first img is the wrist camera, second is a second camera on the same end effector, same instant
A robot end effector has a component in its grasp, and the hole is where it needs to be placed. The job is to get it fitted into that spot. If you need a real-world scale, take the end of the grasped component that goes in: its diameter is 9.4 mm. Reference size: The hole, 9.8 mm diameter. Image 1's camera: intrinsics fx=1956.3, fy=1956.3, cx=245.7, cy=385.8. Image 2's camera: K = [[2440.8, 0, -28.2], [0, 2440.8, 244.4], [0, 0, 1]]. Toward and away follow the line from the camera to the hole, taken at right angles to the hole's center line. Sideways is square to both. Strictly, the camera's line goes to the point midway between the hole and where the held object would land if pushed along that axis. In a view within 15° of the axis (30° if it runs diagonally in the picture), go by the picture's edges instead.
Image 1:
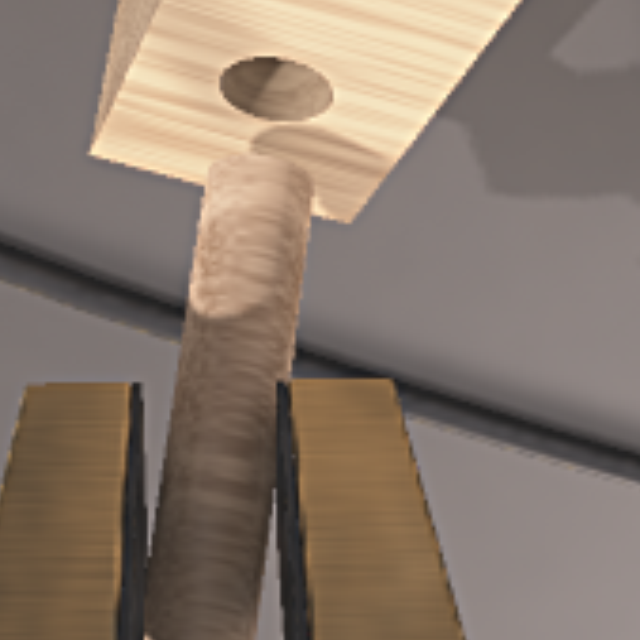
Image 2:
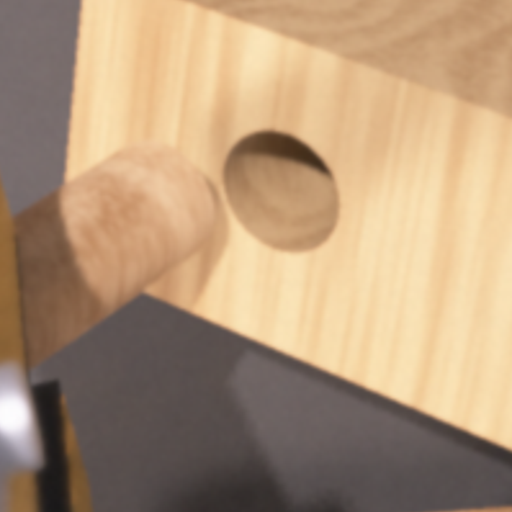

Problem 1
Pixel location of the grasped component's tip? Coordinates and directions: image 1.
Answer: (261,180)
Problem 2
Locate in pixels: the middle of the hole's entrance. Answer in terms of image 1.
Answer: (276,90)
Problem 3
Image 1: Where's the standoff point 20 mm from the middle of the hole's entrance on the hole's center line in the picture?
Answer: (245,299)
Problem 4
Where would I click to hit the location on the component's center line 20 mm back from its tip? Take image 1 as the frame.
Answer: (230,393)
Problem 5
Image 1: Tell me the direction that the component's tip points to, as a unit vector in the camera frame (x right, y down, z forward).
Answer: [0.13, -0.93, 0.35]
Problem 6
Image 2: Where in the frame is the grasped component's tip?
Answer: (161,199)
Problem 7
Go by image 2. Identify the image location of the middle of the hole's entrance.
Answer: (280,192)
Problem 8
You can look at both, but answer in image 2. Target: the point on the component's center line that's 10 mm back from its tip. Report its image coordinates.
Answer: (79,254)
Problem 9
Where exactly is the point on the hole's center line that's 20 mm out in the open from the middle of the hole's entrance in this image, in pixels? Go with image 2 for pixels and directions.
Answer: (134,307)
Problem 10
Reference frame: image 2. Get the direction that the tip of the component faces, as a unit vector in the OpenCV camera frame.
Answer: [0.63, -0.40, 0.67]
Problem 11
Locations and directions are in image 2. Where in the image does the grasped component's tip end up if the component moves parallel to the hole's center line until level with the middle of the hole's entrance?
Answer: (192,176)
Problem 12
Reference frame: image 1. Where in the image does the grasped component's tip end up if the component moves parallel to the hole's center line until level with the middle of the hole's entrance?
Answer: (267,136)
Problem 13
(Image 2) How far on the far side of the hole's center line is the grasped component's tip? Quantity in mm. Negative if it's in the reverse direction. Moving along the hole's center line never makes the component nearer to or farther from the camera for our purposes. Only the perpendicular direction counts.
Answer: 6
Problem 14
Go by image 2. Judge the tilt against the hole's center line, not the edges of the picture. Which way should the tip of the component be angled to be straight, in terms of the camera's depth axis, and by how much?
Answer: Away from the camera, 3°
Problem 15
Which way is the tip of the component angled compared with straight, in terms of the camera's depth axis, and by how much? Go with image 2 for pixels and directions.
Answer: Toward the camera, 3°
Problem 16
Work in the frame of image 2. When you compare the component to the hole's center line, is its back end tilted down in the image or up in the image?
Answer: Up
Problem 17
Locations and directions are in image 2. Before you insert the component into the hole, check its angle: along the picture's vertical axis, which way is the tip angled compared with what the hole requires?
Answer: Down
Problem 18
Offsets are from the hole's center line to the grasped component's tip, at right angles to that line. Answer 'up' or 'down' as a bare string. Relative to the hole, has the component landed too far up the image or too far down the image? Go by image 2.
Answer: up
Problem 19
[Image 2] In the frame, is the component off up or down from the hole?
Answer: up
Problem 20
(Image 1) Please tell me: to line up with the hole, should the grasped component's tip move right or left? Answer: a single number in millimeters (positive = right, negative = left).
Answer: 0
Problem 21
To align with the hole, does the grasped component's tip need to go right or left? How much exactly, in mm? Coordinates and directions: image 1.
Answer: 0 mm
